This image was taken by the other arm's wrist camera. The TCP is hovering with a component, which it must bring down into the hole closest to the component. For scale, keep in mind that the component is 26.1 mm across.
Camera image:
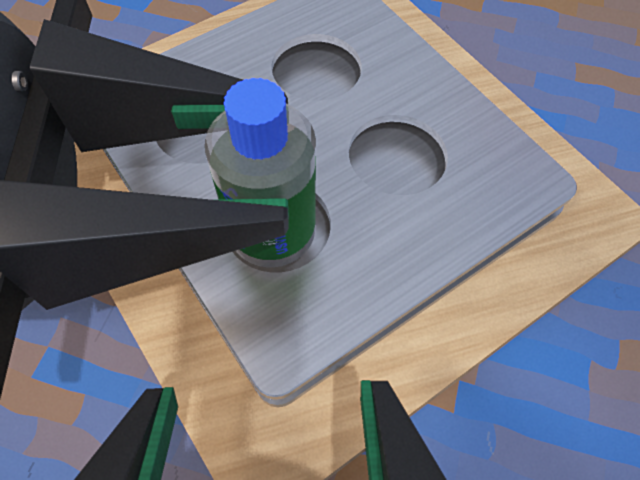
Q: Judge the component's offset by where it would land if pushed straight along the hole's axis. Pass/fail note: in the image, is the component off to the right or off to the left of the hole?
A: Off to the left
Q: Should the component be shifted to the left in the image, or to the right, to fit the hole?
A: It should be shifted to the right.
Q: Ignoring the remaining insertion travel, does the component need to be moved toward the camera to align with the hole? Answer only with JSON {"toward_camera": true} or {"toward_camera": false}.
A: {"toward_camera": false}
